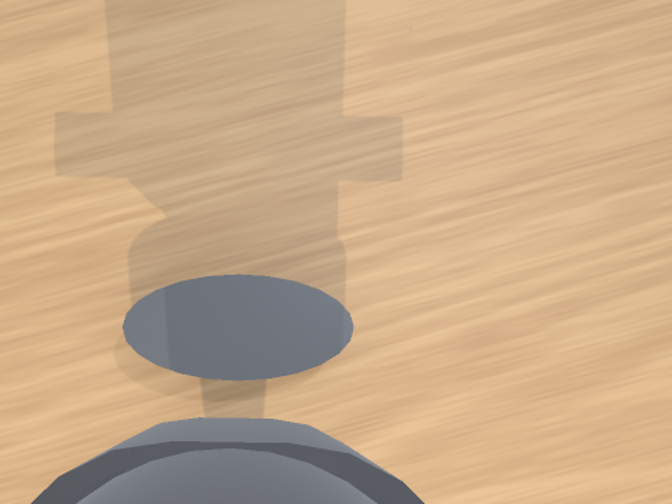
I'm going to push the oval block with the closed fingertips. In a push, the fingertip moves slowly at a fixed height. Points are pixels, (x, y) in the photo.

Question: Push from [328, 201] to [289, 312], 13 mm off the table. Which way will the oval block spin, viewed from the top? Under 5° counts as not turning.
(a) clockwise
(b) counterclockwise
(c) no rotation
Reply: a
